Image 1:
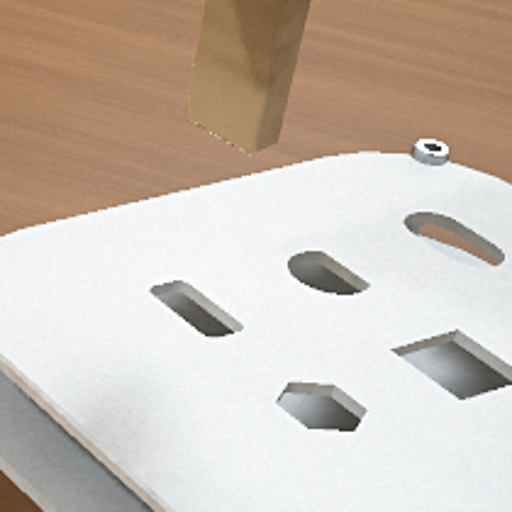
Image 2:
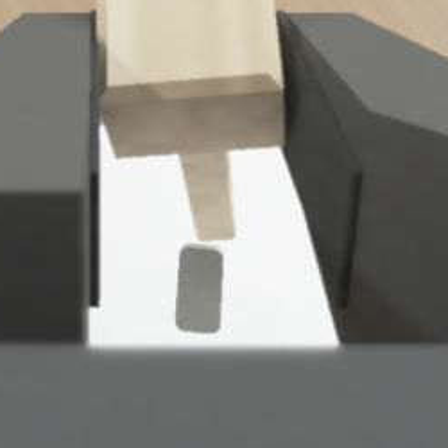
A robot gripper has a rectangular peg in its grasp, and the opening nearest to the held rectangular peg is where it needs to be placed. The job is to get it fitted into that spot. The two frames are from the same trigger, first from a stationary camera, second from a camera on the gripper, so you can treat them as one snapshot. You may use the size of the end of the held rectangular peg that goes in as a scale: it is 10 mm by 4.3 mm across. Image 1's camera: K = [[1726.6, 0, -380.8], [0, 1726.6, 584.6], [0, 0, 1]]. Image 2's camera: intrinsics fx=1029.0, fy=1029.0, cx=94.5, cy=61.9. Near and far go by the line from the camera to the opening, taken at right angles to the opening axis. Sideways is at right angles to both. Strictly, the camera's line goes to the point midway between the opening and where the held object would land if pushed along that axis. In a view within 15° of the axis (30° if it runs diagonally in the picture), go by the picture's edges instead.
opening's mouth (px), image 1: [195, 308]
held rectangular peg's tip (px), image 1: [230, 132]
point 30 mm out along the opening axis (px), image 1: [274, 60]
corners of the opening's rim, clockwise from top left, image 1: [144, 288], [182, 278], [248, 329], [209, 340]
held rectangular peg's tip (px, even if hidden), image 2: [214, 199]
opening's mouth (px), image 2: [199, 287]
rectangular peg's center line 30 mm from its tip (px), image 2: [190, 55]
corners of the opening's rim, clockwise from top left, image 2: [179, 241], [224, 245], [221, 335], [173, 331]
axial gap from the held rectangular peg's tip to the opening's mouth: 20.5 mm
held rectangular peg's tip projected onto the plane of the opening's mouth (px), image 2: [202, 264]
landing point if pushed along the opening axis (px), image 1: [180, 295]
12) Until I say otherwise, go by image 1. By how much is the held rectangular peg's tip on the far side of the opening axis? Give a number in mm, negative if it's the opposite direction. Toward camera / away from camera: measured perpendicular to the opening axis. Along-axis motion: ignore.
2.1
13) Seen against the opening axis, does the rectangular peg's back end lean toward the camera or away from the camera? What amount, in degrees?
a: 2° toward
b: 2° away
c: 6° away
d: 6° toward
d
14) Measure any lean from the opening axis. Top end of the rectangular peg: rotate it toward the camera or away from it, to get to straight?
Away
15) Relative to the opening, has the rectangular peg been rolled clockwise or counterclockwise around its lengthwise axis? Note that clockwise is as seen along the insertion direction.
counterclockwise
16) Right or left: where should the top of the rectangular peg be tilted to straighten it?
right
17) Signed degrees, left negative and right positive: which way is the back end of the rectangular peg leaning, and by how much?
-5°
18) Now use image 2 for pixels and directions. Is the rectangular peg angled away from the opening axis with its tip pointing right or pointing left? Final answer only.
right
